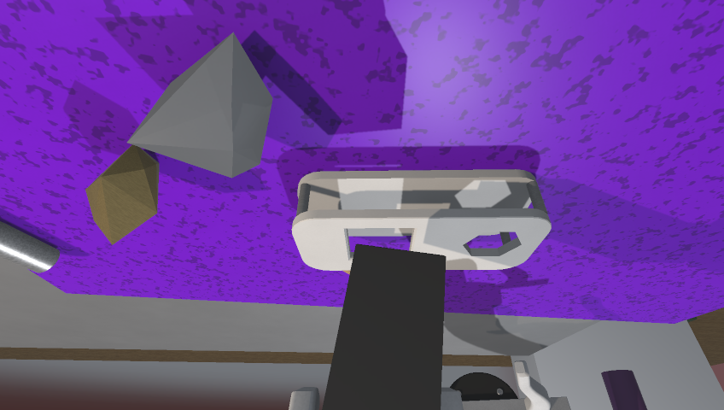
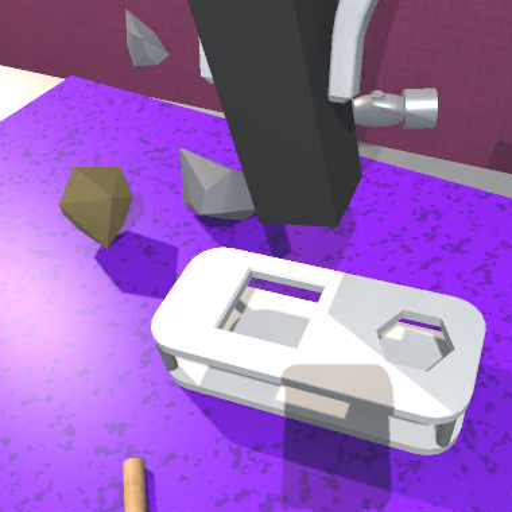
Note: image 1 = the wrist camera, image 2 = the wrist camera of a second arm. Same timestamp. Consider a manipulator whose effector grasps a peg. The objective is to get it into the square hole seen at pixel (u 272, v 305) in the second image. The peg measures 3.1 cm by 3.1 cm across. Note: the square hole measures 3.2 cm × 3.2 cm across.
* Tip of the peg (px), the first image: (398, 268)
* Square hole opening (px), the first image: (380, 245)
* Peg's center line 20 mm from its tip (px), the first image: (391, 320)
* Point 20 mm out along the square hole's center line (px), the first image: (380, 283)
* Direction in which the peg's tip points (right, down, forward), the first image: [0.16, -0.81, 0.56]
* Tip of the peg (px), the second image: (311, 200)
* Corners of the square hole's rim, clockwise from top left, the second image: (250, 268), (324, 285), (296, 346), (217, 326)
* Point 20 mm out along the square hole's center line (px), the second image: (266, 268)
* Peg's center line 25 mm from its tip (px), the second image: (298, 139)
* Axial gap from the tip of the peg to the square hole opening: 27.0 mm
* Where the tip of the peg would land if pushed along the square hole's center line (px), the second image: (314, 252)
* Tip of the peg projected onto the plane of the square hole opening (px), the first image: (395, 209)
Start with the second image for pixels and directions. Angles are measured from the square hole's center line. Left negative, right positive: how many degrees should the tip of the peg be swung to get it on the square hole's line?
-7.9°
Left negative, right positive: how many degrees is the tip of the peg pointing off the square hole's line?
7.9°
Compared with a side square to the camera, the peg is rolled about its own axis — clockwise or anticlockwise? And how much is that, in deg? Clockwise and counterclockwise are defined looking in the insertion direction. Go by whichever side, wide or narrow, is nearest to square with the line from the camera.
Clockwise, 27.3°
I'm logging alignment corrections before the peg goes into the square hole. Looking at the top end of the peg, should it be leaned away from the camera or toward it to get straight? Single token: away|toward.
toward
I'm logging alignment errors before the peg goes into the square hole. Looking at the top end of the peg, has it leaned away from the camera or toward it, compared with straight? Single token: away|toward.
away
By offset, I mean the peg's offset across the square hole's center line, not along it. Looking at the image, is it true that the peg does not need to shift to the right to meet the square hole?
Yes
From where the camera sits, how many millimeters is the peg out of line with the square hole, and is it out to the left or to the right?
19.0 mm, to the right
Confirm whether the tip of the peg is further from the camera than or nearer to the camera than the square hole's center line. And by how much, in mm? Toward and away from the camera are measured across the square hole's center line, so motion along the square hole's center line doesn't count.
Further, 26.9 mm
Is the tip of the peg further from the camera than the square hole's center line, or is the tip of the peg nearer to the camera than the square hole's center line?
Further
